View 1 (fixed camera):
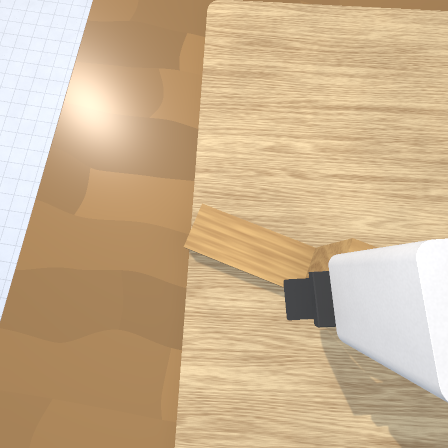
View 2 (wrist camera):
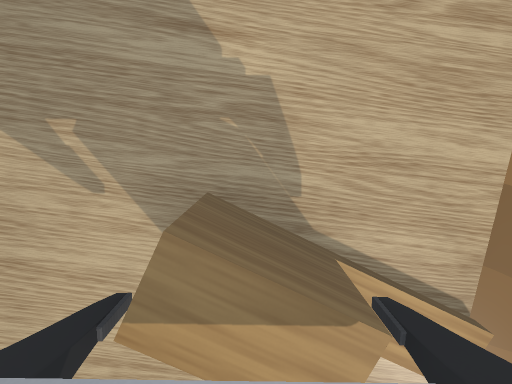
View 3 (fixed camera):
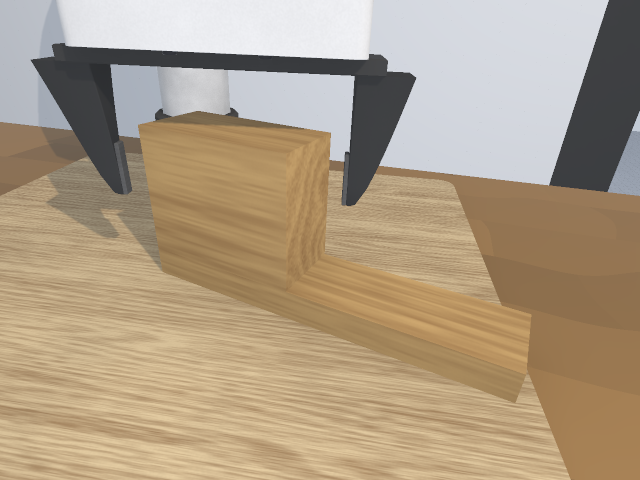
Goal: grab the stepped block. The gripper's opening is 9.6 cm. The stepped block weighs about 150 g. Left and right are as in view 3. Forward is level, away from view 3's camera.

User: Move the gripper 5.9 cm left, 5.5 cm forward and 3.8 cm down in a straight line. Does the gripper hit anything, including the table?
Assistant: Yes.
